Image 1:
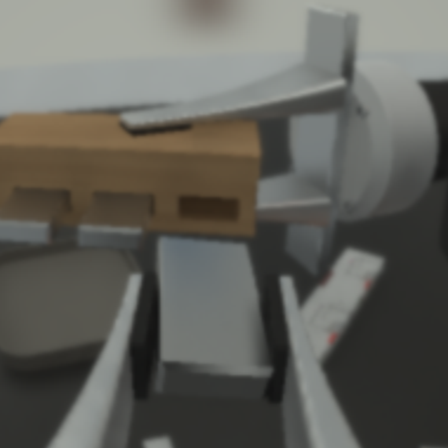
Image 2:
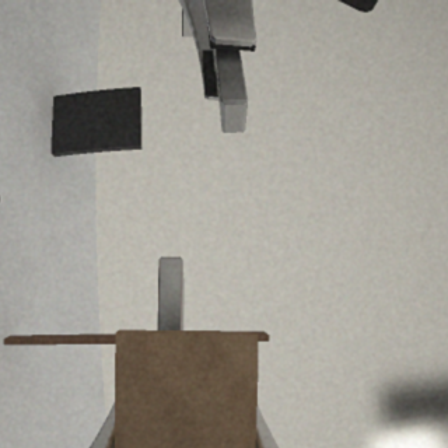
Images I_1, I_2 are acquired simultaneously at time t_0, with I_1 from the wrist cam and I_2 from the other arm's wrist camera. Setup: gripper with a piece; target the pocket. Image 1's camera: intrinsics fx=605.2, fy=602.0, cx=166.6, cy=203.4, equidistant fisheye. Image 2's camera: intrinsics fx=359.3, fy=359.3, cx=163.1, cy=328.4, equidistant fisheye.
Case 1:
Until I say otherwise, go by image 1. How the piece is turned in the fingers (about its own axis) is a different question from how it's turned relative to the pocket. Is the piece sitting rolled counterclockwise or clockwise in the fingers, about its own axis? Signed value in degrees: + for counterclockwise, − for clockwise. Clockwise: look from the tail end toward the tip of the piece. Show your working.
Across its tip, its midline runs from (160, 249) to (240, 256)
Square in the fingers, that would run from (160, 253) to (240, 251)
So it's rolled about 8° clockwise
Final answer: -8

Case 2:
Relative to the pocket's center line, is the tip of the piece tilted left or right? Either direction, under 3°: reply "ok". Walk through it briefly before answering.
Tip at (200, 252)
30 mm back along its center line: (212, 359)
If it were straight, that would be at (190, 353)
The difference has a component of 22.5 px right
At about 6.83 px/mm, that's 22.5 / 6.83 = 3.3 mm
Its tail end leans asin(3.3 / 30) = 6° that way, so its tip points left
Final answer: left

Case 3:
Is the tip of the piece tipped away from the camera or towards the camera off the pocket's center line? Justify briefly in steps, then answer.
Tip at (200, 252)
30 mm back along its center line: (212, 359)
If it were straight, that would be at (190, 353)
The difference has a component of 5.1 px away from the camera
At about 5.19 px/mm, that's 5.1 / 5.19 = 1.0 mm
Its tail end leans asin(1.0 / 30) = 2° that way, so its tip points towards the camera
Final answer: towards

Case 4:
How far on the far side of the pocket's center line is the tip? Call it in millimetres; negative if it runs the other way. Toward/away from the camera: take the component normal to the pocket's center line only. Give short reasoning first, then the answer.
Image 1: tip at (200, 252), pocket at (208, 208)
Image 2: tip at (234, 119), pocket at (166, 333)
Let g be the gap along the axis, d the offset away from image 1's camera, and s the offset to the right in image 1
s ≈ -0.7 mm
In image 1 it looks 8.4 mm out along the axis: 0.43 g + 0.9 d = 8.4
In image 2 it looks 53.5 mm out along the axis: 1.0 g + 0.05 s = 53.5
Solving: g = 53.5 mm, d = -16.2 mm
Final answer: -16.2

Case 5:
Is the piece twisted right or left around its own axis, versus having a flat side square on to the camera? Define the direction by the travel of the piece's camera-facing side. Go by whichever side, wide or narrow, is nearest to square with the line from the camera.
right
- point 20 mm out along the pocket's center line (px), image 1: (205, 243)
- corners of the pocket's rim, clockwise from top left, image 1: (177, 195), (240, 198), (238, 222), (176, 219)
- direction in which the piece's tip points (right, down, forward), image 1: [-0.01, -0.46, 0.89]
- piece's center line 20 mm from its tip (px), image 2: (226, 61)
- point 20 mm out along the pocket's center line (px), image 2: (167, 242)
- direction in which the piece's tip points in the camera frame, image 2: [0.03, 1.00, 0.04]
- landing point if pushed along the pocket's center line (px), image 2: (243, 334)
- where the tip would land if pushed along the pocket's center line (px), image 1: (210, 154)

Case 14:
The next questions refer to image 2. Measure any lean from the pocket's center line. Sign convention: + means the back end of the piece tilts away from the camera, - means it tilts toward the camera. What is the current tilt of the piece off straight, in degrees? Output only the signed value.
-6
